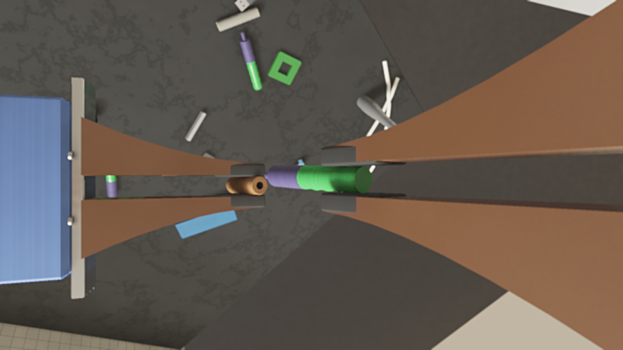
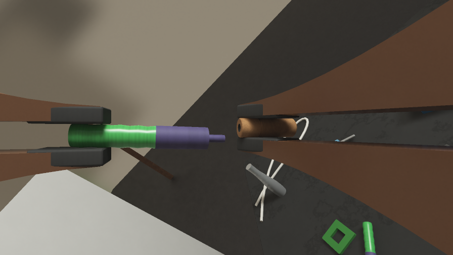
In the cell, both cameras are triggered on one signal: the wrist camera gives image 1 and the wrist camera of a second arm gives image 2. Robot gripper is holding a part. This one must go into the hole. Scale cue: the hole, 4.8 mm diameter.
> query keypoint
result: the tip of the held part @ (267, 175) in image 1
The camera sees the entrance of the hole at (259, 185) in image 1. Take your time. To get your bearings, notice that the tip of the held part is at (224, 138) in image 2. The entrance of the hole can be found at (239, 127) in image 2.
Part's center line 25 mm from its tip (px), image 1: (292, 176)
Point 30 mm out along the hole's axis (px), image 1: (289, 186)
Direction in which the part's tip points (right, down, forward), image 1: [-0.62, -0.03, 0.78]
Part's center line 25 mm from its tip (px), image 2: (178, 137)
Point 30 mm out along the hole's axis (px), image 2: (185, 127)
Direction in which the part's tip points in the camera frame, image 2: [0.96, 0.04, 0.28]
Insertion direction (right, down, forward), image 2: [0.97, 0.00, 0.26]
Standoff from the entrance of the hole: 8.8 mm
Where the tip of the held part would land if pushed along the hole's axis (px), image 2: (239, 138)
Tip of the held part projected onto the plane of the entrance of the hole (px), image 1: (259, 175)
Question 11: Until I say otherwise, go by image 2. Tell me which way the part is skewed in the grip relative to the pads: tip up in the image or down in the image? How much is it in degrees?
2° down
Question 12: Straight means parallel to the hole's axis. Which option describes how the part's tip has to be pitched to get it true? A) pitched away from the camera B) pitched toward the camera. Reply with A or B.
B
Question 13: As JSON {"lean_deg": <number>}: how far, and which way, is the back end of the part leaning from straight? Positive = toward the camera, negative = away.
{"lean_deg": 2}
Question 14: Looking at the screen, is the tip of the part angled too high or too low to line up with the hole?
Too low
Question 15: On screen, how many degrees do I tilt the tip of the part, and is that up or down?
2°, up
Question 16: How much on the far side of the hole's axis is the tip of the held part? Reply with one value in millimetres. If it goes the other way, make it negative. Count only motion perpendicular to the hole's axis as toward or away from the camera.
-0.1
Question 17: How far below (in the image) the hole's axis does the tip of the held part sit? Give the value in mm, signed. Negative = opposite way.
6.1
